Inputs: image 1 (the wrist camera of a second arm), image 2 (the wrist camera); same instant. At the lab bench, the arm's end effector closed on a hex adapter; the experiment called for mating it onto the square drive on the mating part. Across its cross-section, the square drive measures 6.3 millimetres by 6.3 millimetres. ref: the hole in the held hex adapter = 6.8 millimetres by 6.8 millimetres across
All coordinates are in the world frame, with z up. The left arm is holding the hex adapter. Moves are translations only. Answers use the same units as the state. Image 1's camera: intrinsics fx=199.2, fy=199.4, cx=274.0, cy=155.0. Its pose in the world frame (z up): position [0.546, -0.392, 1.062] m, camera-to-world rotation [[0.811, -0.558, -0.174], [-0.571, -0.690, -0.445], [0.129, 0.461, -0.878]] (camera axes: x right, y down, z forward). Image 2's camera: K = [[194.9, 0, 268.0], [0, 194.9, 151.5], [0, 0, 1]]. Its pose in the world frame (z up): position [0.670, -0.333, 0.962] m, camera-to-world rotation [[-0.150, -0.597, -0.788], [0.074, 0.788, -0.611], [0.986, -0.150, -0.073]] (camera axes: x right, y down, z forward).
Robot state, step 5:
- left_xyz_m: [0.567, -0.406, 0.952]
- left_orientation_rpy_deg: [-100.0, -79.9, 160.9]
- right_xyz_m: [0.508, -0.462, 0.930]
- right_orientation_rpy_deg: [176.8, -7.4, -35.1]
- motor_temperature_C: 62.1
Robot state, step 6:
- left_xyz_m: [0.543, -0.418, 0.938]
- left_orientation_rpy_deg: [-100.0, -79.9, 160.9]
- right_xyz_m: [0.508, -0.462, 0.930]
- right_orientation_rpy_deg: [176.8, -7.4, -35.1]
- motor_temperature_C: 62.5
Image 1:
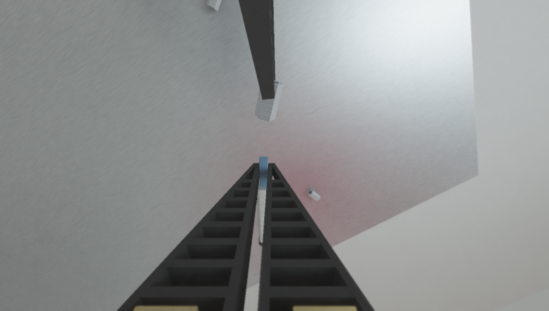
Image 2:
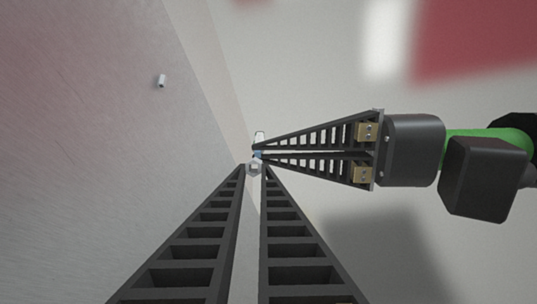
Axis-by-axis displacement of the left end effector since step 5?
[-0.024, -0.012, -0.014]
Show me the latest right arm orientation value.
[176.8, -7.4, -35.1]
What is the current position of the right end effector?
[0.508, -0.462, 0.930]
